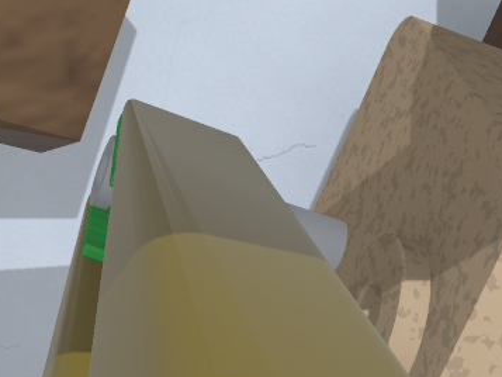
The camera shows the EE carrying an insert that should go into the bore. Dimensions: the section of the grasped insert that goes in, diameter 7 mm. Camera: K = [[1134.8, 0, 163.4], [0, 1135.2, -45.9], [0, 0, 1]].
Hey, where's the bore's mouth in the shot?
[365, 314]
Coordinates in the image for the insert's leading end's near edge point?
[344, 249]
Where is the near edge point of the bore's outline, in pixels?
[376, 319]
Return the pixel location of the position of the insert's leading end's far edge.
[327, 244]
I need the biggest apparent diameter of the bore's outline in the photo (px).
69
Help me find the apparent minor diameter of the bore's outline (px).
23
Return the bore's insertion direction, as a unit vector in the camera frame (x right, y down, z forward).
[0.93, 0.35, 0.08]
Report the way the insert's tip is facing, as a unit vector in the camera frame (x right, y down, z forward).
[0.93, 0.33, 0.13]
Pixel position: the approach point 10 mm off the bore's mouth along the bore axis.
[297, 290]
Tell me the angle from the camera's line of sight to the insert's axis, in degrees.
70
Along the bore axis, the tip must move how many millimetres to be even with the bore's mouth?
7.6 mm
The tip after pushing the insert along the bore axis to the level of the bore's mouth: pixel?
[387, 265]
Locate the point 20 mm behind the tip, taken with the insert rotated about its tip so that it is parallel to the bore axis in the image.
[196, 197]
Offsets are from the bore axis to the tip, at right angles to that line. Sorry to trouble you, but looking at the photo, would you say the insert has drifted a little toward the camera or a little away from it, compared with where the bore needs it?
toward
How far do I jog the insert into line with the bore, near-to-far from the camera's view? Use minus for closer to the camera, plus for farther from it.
+3.0 mm
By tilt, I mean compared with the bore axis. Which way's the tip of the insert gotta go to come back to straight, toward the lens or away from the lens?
Toward
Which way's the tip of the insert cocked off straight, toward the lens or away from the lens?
Away
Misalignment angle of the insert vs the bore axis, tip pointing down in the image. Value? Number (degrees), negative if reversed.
-1
